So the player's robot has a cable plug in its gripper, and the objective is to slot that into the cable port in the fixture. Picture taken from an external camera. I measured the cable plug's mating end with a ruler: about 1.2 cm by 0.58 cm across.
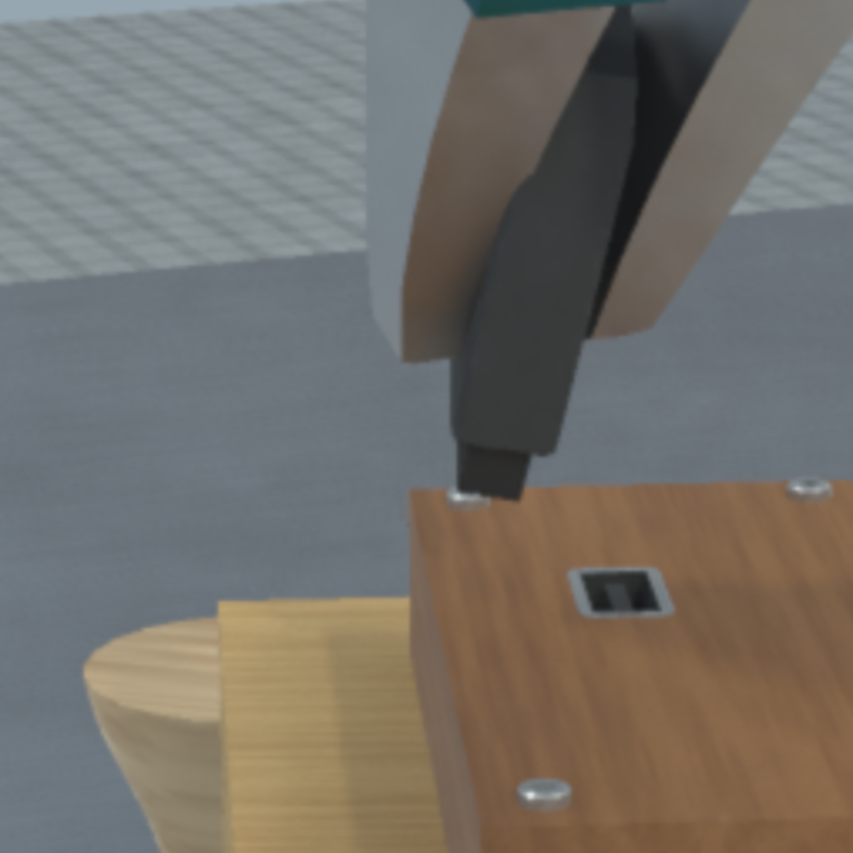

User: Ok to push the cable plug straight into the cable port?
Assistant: Not yet. Swing the cable plug's tail end 11° left and 19° away from the camera, pivoting on its bottom. Move the cable plug 12.2 mm right and 3.0 mm away from the camera. Then slide it straight in.
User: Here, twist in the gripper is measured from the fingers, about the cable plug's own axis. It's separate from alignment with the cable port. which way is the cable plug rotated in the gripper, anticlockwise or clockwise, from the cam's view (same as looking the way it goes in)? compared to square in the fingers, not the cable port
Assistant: clockwise
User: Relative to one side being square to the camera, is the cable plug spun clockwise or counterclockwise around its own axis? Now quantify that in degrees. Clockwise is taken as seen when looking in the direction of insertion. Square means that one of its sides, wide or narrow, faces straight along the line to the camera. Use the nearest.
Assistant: 9° counterclockwise
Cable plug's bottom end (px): (487, 460)
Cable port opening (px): (620, 592)
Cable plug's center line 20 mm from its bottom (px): (531, 276)
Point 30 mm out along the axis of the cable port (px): (623, 273)
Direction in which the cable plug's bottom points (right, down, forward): [-0.19, 0.77, 0.61]
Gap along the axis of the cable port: 13.4 mm
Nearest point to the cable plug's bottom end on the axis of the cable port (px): (621, 451)
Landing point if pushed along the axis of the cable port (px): (487, 601)
